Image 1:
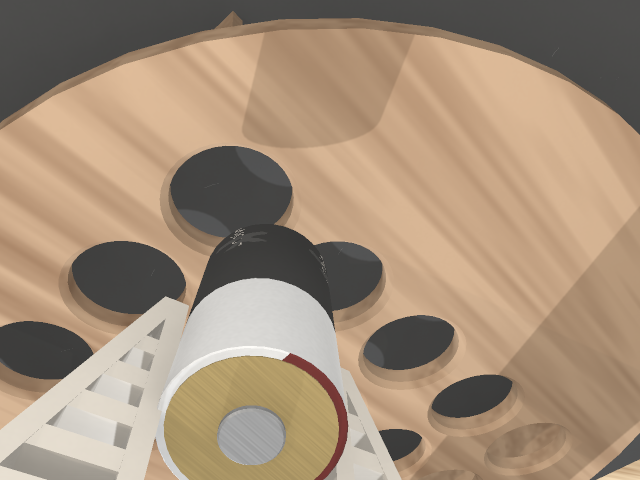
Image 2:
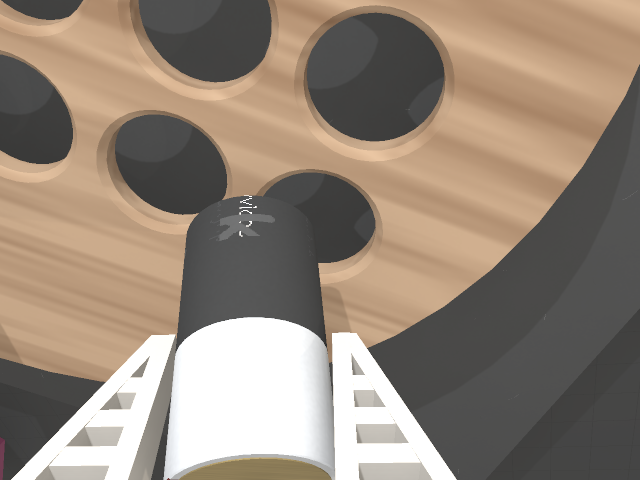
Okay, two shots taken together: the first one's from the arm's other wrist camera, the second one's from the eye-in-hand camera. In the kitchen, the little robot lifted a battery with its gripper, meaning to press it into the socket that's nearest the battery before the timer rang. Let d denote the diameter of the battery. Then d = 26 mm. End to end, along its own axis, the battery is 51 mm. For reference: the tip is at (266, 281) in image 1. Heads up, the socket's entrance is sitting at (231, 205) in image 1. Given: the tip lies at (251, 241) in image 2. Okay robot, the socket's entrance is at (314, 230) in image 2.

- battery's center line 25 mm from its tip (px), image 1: (260, 339)
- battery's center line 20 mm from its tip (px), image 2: (252, 322)
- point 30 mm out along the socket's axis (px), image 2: (293, 318)
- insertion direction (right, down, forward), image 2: [0.12, -0.56, 0.82]
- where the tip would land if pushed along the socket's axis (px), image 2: (265, 205)
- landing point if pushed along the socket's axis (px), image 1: (264, 240)

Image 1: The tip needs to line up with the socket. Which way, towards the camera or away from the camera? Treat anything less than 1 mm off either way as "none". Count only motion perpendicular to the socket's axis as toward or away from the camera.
towards

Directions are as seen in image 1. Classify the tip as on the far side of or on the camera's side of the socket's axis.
far side

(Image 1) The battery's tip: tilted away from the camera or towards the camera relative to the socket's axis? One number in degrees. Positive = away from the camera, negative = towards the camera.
17.3

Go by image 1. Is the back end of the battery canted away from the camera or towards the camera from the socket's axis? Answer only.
towards

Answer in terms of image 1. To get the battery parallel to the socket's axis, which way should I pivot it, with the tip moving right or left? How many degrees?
4.2° left

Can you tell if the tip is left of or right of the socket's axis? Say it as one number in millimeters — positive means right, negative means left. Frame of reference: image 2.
-12

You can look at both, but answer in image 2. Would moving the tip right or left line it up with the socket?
right
